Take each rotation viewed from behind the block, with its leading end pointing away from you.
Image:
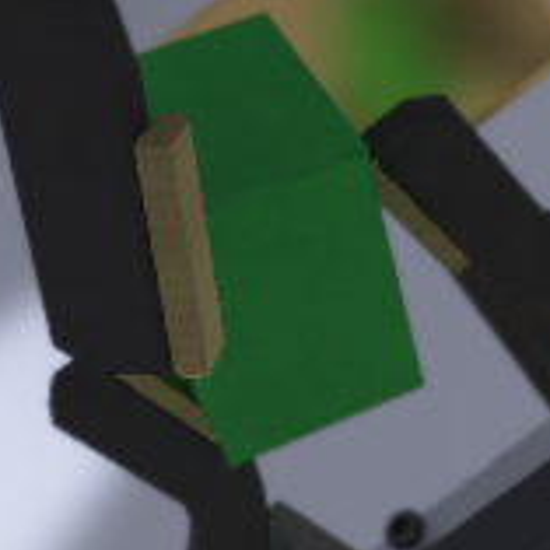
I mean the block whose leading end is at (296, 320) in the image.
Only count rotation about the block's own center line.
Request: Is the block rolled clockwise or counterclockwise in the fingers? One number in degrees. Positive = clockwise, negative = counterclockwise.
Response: -25
